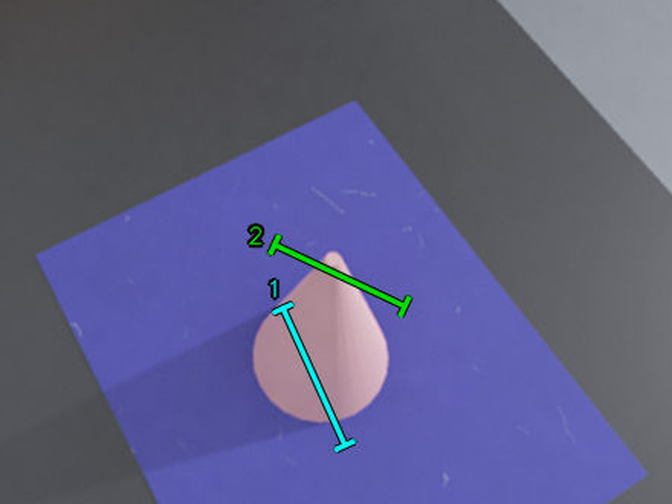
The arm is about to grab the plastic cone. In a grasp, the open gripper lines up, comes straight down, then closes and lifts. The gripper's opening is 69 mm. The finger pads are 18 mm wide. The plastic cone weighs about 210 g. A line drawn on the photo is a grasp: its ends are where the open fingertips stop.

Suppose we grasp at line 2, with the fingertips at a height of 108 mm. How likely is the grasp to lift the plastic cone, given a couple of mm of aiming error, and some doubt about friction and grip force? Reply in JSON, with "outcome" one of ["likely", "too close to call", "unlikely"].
{"outcome": "likely"}
